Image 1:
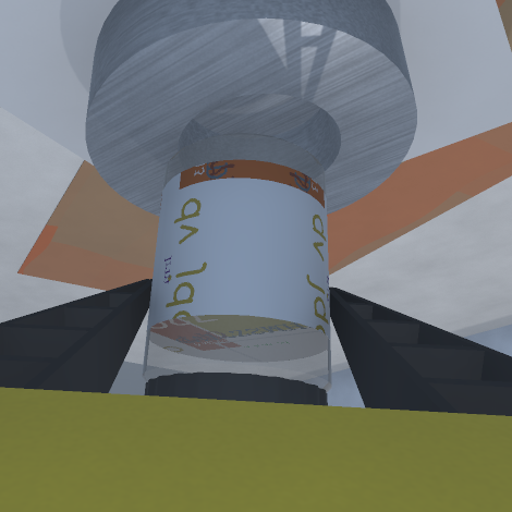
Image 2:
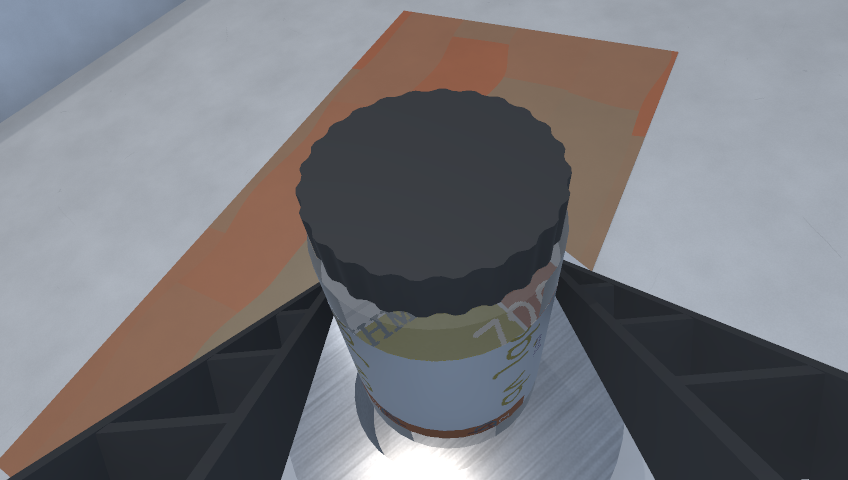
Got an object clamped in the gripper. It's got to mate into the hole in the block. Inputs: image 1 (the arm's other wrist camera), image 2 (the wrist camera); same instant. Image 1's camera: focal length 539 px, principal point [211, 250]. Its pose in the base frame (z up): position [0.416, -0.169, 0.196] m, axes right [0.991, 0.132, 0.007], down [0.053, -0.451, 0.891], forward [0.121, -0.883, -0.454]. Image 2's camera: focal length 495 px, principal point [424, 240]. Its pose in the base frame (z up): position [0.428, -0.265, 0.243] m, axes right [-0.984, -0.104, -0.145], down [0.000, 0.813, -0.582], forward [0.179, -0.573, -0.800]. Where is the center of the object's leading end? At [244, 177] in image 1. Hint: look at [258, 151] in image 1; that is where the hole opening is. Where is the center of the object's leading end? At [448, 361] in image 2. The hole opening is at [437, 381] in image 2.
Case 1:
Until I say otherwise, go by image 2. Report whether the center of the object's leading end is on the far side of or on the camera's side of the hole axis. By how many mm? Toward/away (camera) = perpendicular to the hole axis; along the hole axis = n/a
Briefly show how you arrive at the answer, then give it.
Image 2: leading end at [448, 361], hole at [437, 381]
Image 1: leading end at [244, 177], hole at [258, 151]
Let g be the gap along the axis, d the offset away from image 2's camera, and s the offset to the right in image 2
s ≈ 6.0 mm
In image 2 it looks 5.0 mm out along the axis: 0.36 g + 0.93 d - 0.04 s = 5.0
In image 1 it looks 9.1 mm out along the axis: 0.8 g + 0.6 d + 0.08 s = 9.1
Solving: g = 9.2 mm, d = 2.1 mm
Answer: 2.1 mm to the far side
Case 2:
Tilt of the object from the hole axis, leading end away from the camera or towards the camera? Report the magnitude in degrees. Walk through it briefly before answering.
If it were straight, the object would be seen about 23° from end-on
It's seen about 26° from end-on
Its tail end leans 26 - 23 = 3° away from the camera, so its leading end points towards the camera
Answer: 3° towards
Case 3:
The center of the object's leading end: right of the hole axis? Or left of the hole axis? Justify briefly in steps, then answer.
Leading end at [448, 361], hole at [437, 381]
Gap along the axis ≈ 9.4 mm
Pushed straight in, it lands at [451, 371]
Its miss has a component of 17.0 px right
Scale that way ≈ 2.83 px/mm
Offset = 17.0 / 2.83 = 6.0 mm
Answer: Right
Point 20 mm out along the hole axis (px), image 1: [261, 197]
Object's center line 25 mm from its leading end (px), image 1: [241, 239]
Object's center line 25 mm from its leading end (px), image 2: [445, 324]
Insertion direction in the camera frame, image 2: [0.15, 0.58, 0.80]
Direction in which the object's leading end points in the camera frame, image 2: [0.08, 0.63, 0.77]
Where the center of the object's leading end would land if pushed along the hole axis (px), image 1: [243, 156]
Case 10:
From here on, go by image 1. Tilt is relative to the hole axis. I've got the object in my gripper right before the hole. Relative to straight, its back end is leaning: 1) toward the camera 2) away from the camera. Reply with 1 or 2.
2
